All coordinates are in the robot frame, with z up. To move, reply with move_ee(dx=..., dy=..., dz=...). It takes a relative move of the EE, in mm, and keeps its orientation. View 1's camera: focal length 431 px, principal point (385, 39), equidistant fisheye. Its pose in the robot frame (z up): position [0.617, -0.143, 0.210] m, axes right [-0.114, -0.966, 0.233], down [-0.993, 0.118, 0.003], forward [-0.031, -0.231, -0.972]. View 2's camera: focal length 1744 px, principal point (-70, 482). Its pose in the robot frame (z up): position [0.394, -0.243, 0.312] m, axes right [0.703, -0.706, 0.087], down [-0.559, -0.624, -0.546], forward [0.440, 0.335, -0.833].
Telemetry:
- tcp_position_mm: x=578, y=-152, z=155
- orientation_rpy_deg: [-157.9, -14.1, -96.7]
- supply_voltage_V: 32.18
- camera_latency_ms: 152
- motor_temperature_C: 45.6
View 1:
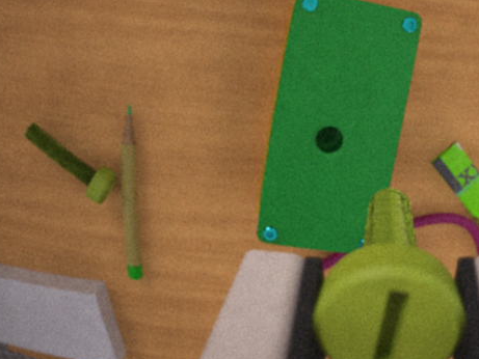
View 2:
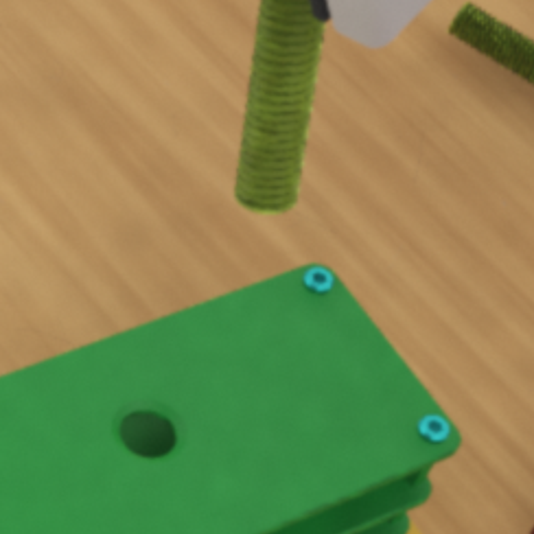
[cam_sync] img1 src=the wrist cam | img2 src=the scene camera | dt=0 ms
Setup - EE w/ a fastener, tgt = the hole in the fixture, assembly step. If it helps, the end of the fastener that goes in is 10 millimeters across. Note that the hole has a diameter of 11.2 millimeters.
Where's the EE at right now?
x=578, y=-152, z=155

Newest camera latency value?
152 ms

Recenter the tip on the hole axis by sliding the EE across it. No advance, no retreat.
move_ee(dx=1, dy=6, dz=0)
